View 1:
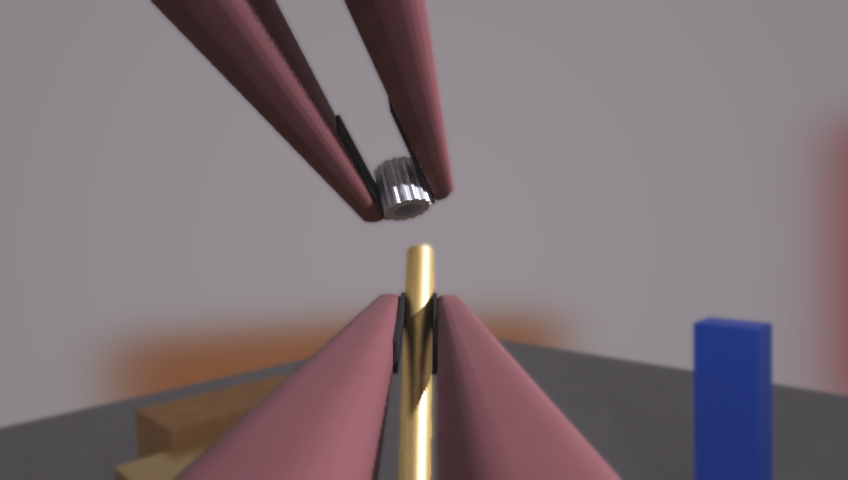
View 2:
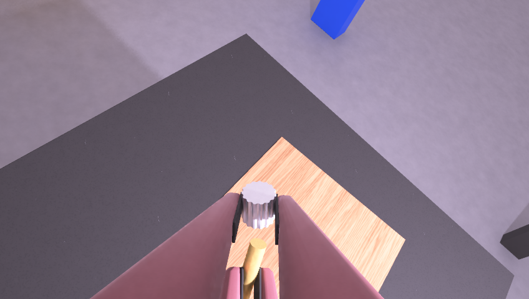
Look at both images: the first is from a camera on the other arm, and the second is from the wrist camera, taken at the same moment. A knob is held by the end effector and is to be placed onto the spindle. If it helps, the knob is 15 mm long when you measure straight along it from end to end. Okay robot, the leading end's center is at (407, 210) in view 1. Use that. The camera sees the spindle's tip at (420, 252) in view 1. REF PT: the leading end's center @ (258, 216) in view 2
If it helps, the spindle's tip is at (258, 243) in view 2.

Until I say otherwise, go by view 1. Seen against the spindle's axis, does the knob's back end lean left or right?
left
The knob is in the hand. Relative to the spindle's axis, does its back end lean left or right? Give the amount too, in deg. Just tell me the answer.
left, 16°
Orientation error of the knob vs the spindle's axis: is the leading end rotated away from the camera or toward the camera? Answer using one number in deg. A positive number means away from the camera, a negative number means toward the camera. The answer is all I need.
9
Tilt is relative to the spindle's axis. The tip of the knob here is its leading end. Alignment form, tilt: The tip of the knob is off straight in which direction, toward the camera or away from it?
The tip is off straight by 9° away from the camera.
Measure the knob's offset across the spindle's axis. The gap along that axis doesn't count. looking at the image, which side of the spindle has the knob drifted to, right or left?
left
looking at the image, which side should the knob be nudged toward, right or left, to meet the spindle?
right
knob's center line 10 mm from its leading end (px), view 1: (399, 181)
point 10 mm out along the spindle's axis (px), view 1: (420, 222)
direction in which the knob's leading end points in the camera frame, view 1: [0.25, 0.91, -0.34]
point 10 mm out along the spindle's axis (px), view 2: (264, 225)
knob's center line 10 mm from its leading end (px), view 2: (258, 200)
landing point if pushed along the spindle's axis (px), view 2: (250, 242)
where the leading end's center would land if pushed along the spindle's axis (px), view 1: (406, 252)
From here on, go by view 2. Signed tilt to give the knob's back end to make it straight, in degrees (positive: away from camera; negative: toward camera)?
+15°
